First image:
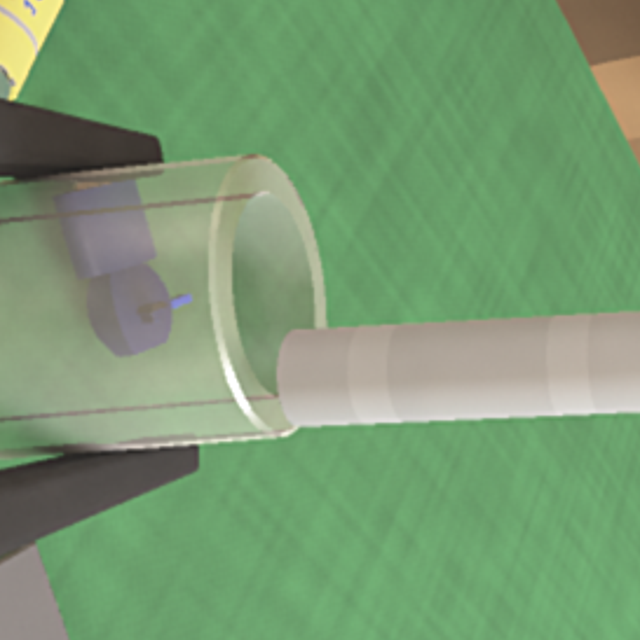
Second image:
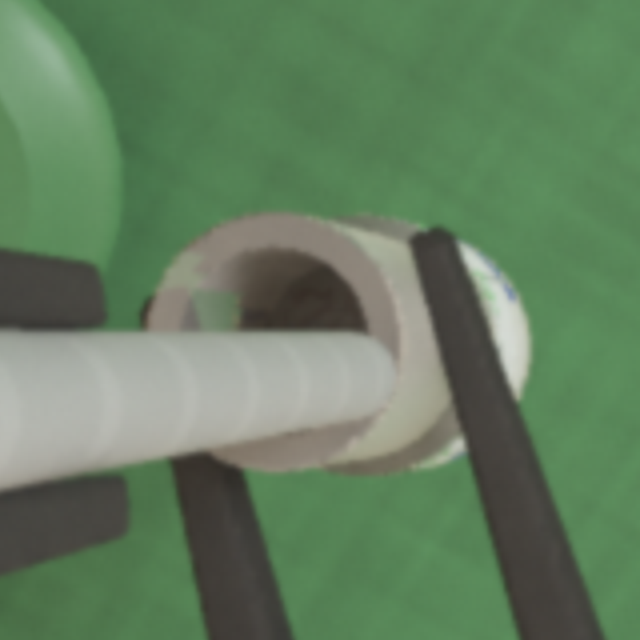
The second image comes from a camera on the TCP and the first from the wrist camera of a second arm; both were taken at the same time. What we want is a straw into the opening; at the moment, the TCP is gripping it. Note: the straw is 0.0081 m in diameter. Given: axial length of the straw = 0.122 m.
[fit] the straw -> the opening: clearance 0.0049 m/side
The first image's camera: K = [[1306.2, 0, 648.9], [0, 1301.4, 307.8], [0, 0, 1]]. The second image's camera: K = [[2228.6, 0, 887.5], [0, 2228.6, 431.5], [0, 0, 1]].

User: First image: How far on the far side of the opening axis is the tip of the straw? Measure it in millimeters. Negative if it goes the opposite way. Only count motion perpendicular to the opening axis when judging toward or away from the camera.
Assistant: -4.8
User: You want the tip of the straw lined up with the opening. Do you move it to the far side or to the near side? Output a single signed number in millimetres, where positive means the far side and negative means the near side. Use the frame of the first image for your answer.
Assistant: 4.8
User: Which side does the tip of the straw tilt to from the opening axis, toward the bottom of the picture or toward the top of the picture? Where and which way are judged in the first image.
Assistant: up
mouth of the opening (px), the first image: (276, 295)
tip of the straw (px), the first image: (297, 378)
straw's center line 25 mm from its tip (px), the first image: (594, 363)
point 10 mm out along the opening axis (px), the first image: (388, 284)
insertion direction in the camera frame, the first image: [-0.99, 0.09, 0.11]
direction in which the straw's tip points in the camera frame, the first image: [-0.99, 0.05, 0.13]
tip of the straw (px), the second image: (352, 376)
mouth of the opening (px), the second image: (274, 341)
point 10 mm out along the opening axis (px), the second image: (245, 340)
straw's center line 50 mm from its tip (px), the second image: (216, 389)
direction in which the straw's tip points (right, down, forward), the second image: [-0.05, -0.04, 1.00]
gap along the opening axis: 3.1 mm
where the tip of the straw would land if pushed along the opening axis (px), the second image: (359, 376)
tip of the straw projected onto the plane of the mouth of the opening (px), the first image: (261, 381)
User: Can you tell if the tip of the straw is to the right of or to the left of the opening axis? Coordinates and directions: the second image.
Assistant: right
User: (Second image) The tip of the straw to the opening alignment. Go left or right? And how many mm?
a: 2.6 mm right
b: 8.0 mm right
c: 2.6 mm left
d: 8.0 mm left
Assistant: d
